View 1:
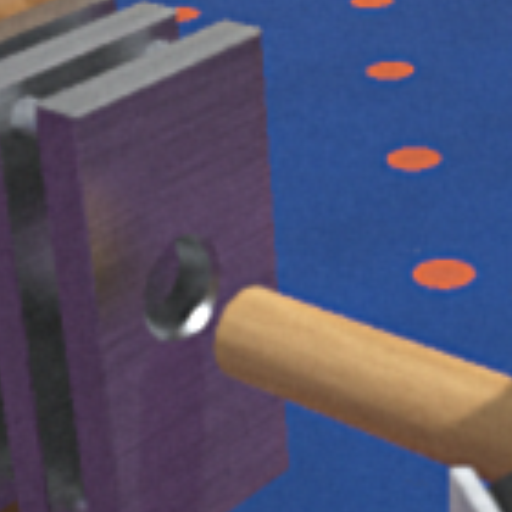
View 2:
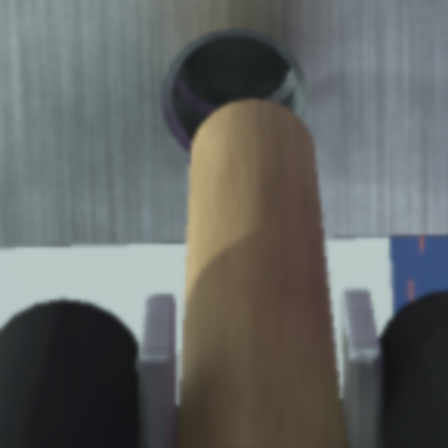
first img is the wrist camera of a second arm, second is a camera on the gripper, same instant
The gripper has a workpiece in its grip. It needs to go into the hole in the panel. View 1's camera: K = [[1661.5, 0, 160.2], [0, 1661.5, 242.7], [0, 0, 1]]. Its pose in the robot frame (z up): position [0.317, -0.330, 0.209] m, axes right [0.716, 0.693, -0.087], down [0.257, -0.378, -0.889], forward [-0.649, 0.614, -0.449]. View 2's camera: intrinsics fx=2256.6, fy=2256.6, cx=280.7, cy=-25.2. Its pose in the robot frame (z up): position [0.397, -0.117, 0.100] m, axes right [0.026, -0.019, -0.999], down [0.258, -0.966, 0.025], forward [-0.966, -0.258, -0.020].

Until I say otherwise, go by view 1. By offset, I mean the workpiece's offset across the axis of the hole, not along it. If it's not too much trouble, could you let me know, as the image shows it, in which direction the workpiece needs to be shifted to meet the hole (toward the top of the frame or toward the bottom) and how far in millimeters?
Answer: Toward the top of the frame, 3 mm
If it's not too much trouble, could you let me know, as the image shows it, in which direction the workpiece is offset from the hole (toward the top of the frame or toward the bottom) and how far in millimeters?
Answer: Toward the bottom of the frame, 3 mm
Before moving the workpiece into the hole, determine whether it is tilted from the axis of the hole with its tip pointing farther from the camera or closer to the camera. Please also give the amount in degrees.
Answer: 0°
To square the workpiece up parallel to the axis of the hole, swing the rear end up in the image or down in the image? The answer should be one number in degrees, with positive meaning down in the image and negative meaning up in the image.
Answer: 0
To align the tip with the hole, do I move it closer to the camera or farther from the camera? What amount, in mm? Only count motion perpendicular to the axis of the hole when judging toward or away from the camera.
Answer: 0 mm
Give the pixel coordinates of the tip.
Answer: [246, 332]
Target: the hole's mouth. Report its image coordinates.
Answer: [183, 287]
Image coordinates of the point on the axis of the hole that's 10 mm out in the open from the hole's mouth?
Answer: [237, 308]
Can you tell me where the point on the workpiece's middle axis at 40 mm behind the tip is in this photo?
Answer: [504, 431]
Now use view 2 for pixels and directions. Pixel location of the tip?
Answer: [253, 158]
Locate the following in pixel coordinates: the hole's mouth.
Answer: [234, 98]
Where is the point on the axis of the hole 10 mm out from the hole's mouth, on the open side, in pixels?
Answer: [235, 129]
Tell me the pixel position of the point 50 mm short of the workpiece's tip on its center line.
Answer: [259, 374]
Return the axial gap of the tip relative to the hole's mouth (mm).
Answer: 13 mm
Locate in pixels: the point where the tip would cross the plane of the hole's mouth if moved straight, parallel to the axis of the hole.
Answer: [251, 116]
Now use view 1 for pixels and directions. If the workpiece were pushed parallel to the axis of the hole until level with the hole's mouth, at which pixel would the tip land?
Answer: [174, 304]
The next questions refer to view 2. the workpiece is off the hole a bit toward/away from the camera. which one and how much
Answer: away, 2 mm
